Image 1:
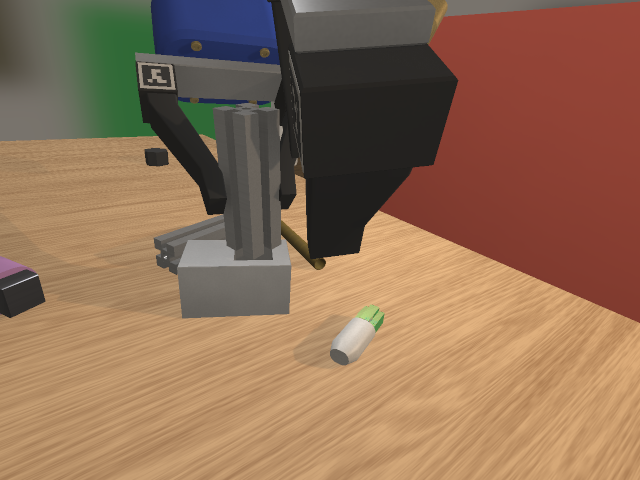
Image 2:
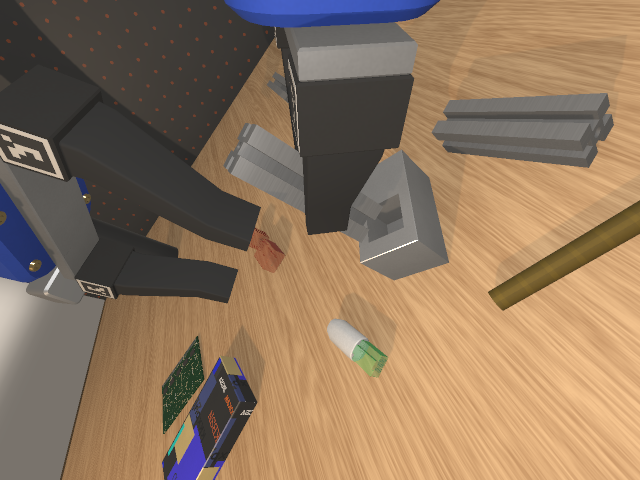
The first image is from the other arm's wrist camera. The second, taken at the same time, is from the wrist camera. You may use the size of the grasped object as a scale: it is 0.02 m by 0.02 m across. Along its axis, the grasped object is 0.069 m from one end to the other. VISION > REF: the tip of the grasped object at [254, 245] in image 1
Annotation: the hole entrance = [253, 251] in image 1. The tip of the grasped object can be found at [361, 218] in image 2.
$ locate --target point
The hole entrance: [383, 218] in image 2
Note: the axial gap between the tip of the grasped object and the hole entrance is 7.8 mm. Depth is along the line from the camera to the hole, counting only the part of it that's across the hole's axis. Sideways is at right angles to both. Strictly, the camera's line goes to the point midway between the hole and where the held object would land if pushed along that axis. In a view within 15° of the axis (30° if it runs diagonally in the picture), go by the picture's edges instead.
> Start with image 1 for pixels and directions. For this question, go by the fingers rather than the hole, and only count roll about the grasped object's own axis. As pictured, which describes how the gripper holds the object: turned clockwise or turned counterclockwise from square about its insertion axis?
It's held turned counterclockwise from square.
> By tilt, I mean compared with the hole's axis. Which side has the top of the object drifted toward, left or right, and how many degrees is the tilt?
Left, 3°
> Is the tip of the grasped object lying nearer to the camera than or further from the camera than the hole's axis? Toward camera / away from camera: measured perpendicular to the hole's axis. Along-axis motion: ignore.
Nearer
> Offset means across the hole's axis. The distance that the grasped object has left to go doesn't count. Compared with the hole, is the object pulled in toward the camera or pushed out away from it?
Pulled in
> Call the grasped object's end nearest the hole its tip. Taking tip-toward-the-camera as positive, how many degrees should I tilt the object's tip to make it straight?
5 degrees
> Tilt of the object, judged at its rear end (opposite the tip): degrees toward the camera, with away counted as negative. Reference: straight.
5°
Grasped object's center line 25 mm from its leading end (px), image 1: [251, 201]
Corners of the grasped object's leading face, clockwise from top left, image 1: [226, 245], [255, 232], [281, 244], [253, 259]
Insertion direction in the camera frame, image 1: [-0.07, 0.91, 0.41]
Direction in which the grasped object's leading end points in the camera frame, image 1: [-0.04, 0.86, 0.50]
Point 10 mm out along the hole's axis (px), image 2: [371, 209]
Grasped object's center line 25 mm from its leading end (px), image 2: [323, 196]
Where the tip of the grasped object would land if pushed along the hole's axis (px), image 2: [370, 225]
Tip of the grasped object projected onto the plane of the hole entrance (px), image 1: [254, 258]
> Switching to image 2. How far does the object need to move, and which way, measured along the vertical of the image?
7 mm toward the top
